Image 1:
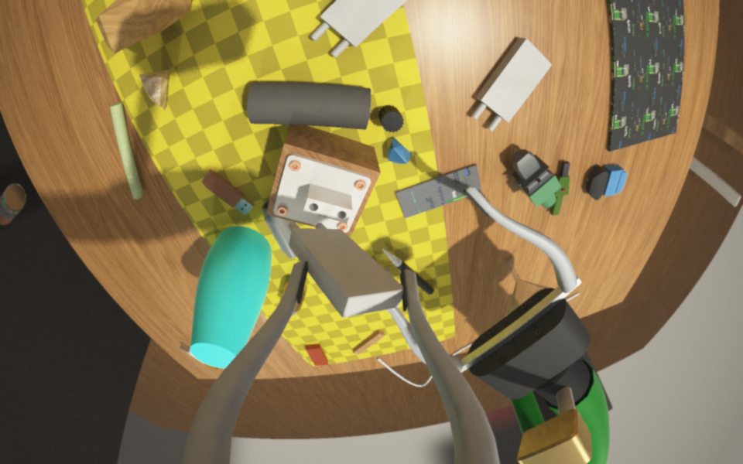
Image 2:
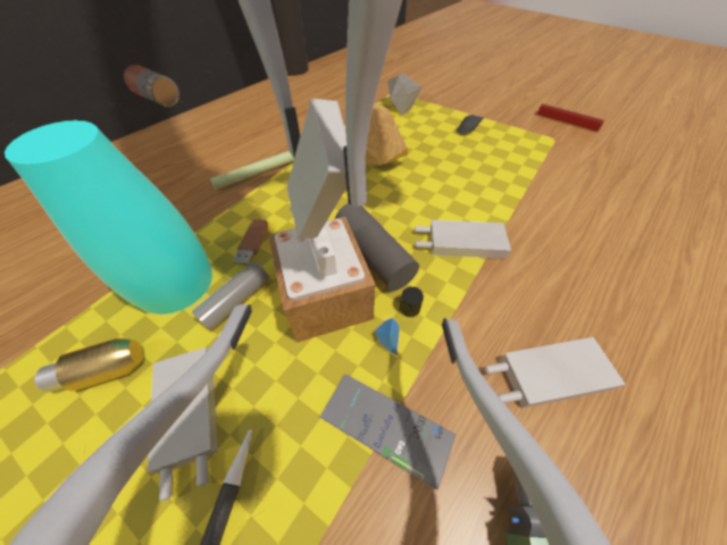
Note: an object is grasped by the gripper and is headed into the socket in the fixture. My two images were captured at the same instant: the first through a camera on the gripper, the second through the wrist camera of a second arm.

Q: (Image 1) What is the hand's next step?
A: Tilt the object's tail end 27° left and 11° farther from the camera, pivoting on its tip. Move the object 11.8 mm right and 7.4 mm closer to the camera. Then push it straight in.

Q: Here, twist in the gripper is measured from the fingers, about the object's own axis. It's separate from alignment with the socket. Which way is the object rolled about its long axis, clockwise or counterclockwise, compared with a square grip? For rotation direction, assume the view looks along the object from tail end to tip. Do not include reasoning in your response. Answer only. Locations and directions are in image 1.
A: Clockwise

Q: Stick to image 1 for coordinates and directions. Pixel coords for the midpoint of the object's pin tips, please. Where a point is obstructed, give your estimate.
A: (305, 225)

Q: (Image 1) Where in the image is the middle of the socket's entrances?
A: (327, 211)

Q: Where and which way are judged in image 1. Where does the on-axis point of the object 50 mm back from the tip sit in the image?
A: (349, 274)

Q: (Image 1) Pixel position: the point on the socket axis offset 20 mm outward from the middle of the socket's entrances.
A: (326, 233)

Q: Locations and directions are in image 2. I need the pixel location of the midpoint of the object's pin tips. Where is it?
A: (297, 224)

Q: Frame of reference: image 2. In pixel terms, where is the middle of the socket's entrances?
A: (320, 239)

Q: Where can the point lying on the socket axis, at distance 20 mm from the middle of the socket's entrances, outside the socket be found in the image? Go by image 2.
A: (315, 211)

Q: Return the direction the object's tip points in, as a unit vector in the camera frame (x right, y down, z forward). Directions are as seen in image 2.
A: [-0.37, 0.29, 0.88]

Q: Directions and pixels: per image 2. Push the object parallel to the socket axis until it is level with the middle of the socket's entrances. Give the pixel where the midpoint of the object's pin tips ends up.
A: (298, 231)

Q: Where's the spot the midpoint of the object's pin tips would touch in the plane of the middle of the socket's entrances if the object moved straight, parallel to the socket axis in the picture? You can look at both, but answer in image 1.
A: (306, 219)

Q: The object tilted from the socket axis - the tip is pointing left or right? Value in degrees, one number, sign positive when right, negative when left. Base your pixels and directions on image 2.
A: -17

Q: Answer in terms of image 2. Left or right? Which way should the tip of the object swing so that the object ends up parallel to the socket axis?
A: Right
